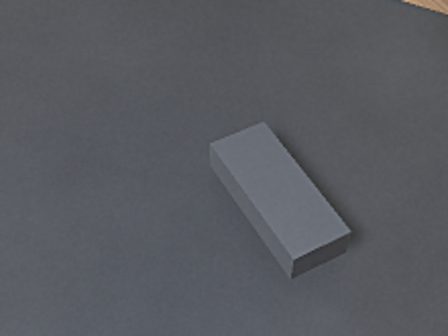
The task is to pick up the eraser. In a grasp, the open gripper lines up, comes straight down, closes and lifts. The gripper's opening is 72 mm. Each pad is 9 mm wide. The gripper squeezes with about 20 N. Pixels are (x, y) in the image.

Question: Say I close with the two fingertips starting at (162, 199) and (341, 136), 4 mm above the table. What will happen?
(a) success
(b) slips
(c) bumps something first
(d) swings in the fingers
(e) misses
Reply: a
